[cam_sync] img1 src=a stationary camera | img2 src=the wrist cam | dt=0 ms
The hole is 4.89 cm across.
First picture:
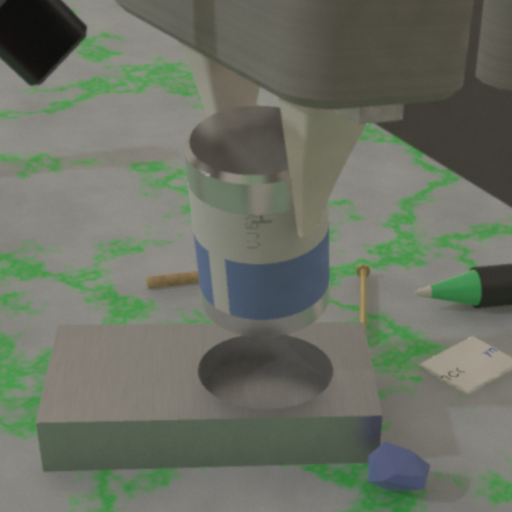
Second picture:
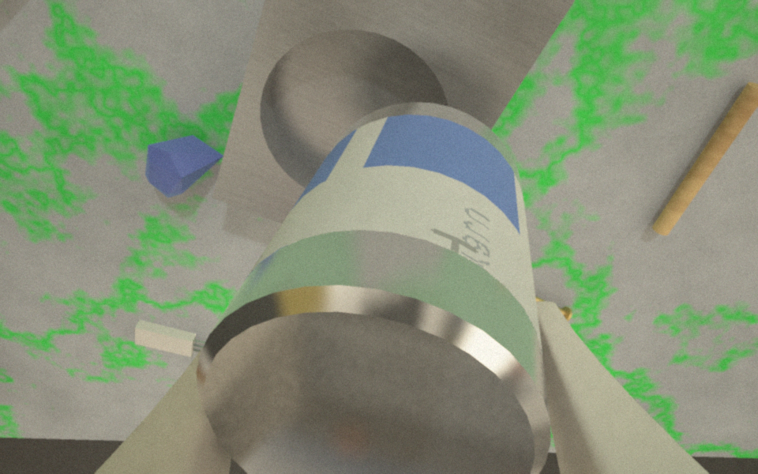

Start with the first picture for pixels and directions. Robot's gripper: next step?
Swing the grasped workpiece's tail end 3° to the right and 9° further from the camera, pivoting on its leading end. Move the grasped workpiece 19.3 mm nearer to the camera. Then push it straight in.
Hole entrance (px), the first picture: (266, 369)
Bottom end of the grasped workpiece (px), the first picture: (266, 299)
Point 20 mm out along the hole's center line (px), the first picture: (266, 322)
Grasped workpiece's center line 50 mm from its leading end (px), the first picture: (258, 183)
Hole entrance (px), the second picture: (354, 127)
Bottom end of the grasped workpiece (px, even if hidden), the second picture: (420, 196)
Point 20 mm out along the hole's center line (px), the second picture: (345, 168)
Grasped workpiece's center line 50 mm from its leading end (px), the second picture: (384, 345)
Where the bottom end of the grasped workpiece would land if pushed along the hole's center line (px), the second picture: (420, 157)
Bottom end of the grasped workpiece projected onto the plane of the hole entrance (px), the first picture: (266, 340)
